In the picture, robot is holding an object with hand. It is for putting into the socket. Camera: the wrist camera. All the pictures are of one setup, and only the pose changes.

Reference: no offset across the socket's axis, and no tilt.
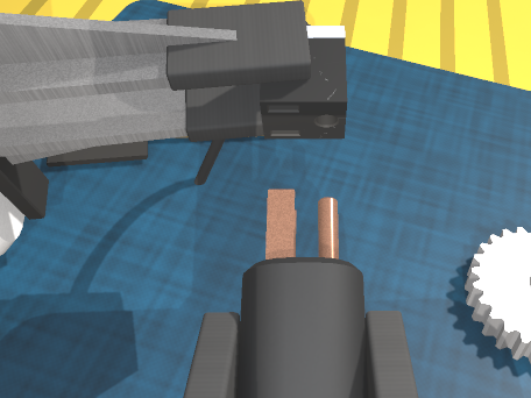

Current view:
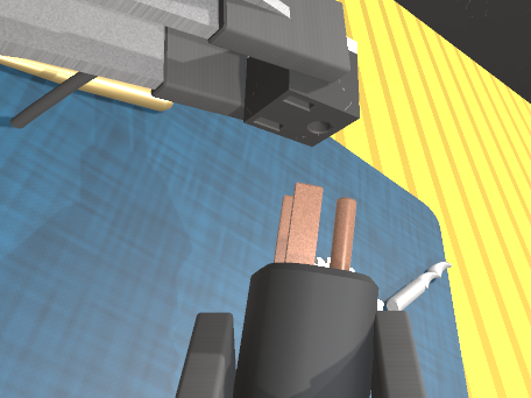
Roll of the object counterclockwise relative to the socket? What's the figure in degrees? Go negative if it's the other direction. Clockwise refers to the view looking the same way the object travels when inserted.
22

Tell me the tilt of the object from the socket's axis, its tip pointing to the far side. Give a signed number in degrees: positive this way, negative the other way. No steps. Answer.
-8
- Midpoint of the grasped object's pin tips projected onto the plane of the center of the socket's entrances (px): (322, 123)

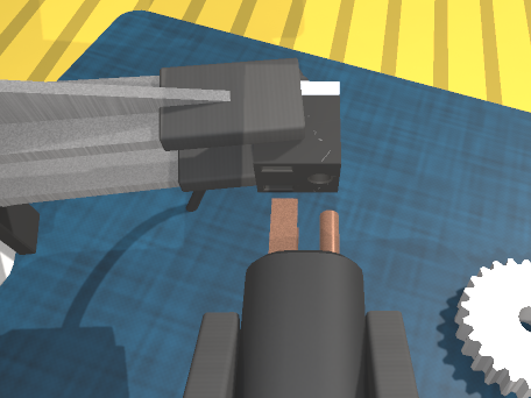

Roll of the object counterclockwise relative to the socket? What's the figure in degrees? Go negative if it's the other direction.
1

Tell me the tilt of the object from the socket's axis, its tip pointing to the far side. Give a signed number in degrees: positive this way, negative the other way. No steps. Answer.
15
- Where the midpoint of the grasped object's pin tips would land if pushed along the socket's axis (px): (306, 179)

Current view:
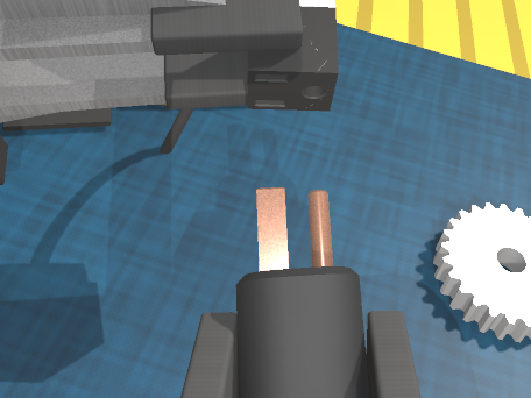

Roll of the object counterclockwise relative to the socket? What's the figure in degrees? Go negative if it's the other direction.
2

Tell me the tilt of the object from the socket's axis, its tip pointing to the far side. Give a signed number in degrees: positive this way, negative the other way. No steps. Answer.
-9
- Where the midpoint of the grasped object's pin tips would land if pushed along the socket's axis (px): (292, 91)

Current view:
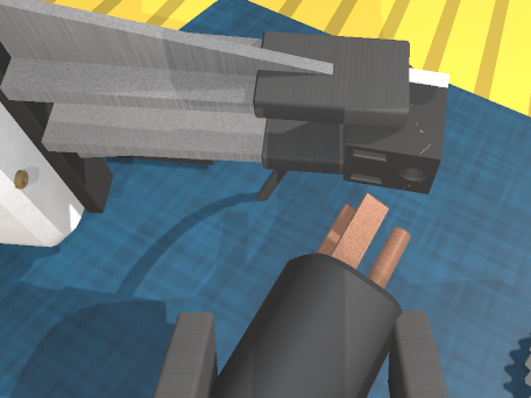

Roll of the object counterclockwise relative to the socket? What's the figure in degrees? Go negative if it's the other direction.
-23

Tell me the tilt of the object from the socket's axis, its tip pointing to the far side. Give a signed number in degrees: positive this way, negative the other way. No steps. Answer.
1
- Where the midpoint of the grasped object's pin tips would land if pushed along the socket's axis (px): (388, 182)

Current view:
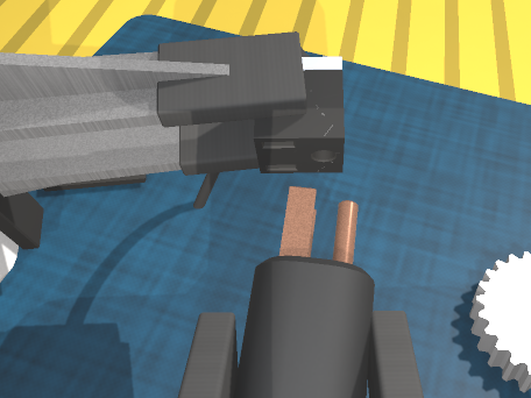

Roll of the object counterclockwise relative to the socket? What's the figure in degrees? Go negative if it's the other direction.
-1

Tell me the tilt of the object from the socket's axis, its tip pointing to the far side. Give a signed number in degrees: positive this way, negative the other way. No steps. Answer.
0
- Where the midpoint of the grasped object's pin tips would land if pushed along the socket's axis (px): (324, 156)

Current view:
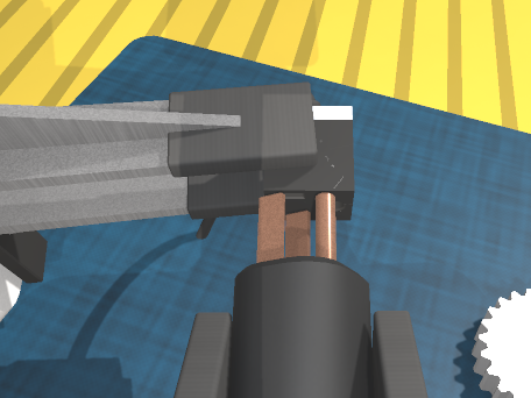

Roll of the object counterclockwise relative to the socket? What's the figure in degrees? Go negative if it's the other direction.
28

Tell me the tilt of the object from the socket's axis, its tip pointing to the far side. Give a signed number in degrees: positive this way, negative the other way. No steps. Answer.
0
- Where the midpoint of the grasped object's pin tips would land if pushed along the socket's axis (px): (303, 196)

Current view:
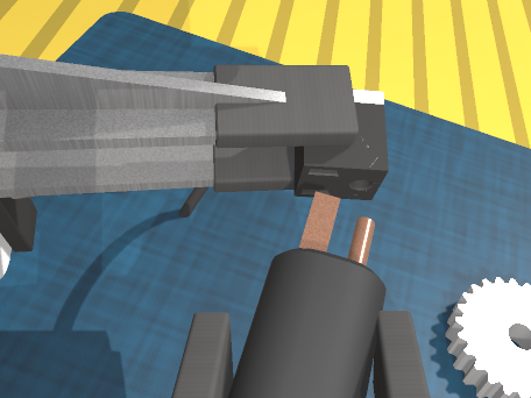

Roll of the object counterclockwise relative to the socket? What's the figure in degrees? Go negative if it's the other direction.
2

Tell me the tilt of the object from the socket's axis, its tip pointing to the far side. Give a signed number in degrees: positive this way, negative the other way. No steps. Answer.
11
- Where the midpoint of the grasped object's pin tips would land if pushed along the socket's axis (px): (342, 177)
